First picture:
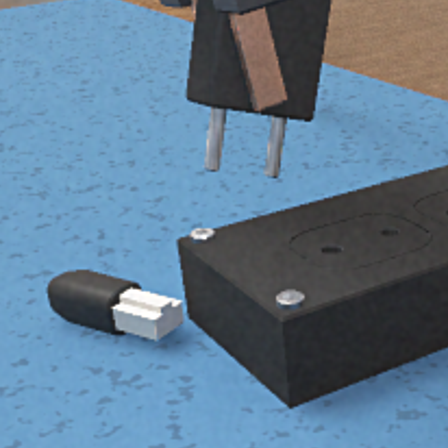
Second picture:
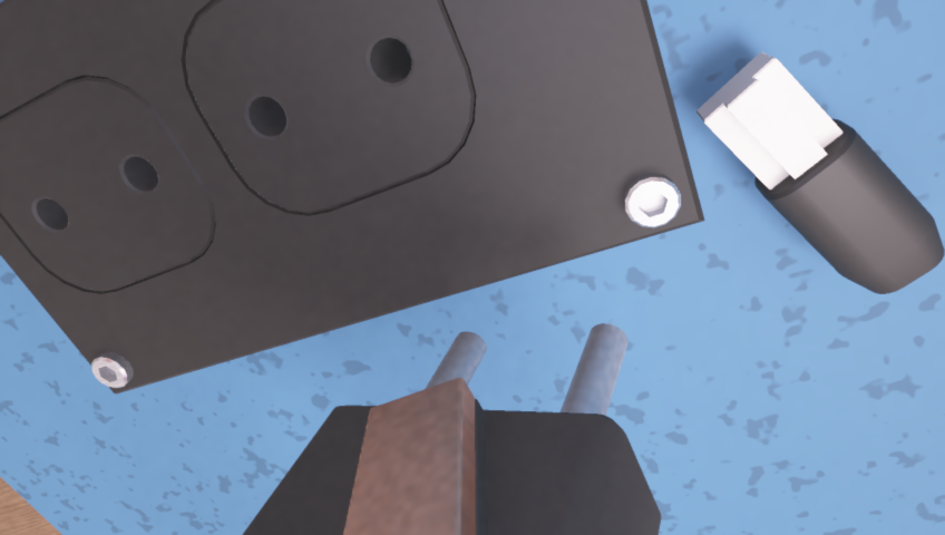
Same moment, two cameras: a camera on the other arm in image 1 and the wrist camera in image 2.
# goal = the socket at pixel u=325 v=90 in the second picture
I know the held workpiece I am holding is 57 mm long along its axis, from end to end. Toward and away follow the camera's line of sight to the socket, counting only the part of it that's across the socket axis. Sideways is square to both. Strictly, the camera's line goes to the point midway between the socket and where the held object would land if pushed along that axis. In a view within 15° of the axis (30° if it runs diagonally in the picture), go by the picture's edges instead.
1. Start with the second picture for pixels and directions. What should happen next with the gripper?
Tilt the held workpiece's tail end 6° to the right and 18° toward the viewer, pivoting on its tip. Move the held workpiece 38.3 mm to the left and 8.6 mm toward the viewer. Then slide it straight in.
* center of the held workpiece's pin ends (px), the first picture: (241, 173)
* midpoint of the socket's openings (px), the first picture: (360, 240)
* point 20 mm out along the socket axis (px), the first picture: (357, 169)
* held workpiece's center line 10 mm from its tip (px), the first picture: (246, 138)
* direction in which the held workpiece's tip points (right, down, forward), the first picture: [-0.18, 0.95, 0.27]
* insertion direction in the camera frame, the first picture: [0.02, 0.85, 0.52]
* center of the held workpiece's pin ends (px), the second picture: (536, 338)
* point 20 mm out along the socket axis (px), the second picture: (248, 129)
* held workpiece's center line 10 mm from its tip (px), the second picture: (507, 399)
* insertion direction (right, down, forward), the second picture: [0.16, -0.47, 0.87]
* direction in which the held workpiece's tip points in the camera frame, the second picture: [0.39, -0.61, 0.69]
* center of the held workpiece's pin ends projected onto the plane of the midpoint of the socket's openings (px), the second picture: (541, 289)
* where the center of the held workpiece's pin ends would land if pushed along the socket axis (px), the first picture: (246, 214)
